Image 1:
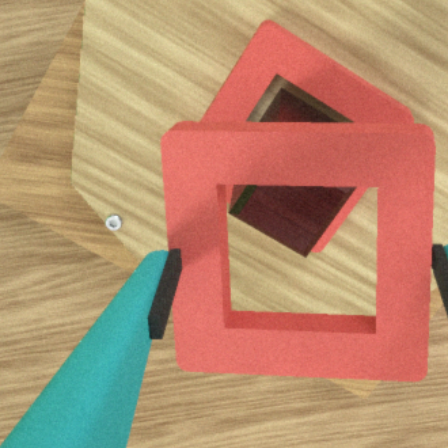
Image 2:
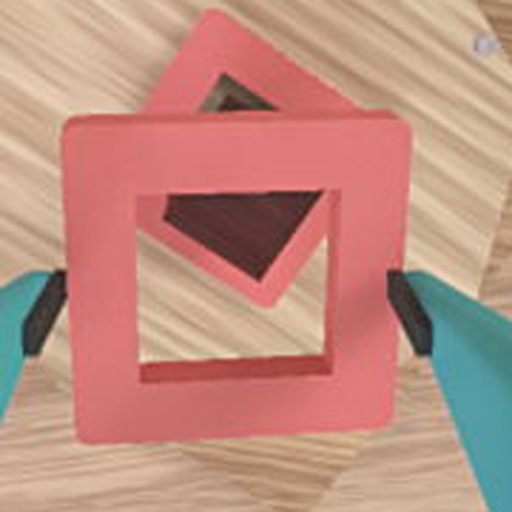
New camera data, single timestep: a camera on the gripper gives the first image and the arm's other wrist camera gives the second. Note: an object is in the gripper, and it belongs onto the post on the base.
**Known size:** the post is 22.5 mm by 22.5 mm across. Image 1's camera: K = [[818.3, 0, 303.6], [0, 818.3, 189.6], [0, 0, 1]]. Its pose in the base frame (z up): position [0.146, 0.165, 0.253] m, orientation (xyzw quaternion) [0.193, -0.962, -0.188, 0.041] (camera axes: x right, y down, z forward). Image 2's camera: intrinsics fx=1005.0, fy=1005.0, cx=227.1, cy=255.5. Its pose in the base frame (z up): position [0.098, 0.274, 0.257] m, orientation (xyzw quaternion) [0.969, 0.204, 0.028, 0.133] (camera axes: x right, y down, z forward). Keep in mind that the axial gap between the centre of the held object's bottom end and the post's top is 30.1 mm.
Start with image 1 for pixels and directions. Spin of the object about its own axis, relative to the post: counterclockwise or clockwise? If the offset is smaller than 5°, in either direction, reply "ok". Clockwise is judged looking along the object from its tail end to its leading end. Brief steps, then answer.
Across its leading end, its midline runs from (178, 241) to (429, 248)
Matched to the post, that would run from (195, 175) to (406, 312)
So it's rolled about 34° counterclockwise
Answer: Counterclockwise

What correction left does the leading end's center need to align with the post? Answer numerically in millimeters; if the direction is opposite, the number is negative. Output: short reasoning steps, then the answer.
Leading end at (302, 245), post at (292, 203)
Gap along the axis ≈ 30.1 mm
Pushed straight on, it lands at (301, 189)
Its miss has a component of 9.6 px right
Scale that way ≈ 4.19 px/mm
Offset = 9.6 / 4.19 = 2.3 mm
Answer: 2.3

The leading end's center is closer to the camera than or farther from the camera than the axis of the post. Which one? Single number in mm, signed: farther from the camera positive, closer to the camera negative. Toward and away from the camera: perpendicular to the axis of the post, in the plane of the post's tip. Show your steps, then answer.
Image 1: leading end at (302, 245), post at (292, 203)
Image 2: leading end at (232, 270), post at (244, 206)
Let g be the gap along the axis, d the offset away from image 1's camera, and s the offset to the right in image 1
s ≈ 2.3 mm
In image 1 it looks 8.4 mm out along the axis: 0.39 g + 0.92 d - 0.01 s = 8.4
In image 2 it looks 10.1 mm out along the axis: 0.22 g - 0.97 d - 0.1 s = 10.1
Solving: g = 30.4 mm, d = -3.7 mm
Answer: -3.7

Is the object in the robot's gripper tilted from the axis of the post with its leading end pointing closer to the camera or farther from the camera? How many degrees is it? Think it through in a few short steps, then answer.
If it were straight, the object would be seen about 26° from end-on
It's seen about 23° from end-on
Its tail end leans 26 - 23 = 3° closer to the camera, so its leading end points farther from the camera
Answer: Farther, 3°

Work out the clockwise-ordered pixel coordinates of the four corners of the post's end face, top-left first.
(279, 153), (345, 193), (303, 251), (238, 214)

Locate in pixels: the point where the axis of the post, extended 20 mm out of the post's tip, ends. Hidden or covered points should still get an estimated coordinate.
(291, 240)

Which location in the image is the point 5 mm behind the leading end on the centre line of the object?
(299, 254)

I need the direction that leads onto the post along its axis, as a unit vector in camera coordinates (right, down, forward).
[-0.01, -0.38, 0.93]

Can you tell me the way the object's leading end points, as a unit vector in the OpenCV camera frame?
[0.11, -0.31, 0.94]

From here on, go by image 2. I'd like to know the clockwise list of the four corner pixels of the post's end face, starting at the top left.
(230, 138), (313, 193), (257, 272), (175, 219)

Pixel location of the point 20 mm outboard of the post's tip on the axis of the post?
(246, 233)

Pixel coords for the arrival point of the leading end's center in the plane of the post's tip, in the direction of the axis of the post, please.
(231, 225)

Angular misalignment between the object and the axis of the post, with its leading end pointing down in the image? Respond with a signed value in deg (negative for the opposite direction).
-4

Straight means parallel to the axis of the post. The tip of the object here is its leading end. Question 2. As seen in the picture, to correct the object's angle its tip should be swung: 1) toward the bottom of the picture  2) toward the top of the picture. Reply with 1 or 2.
1
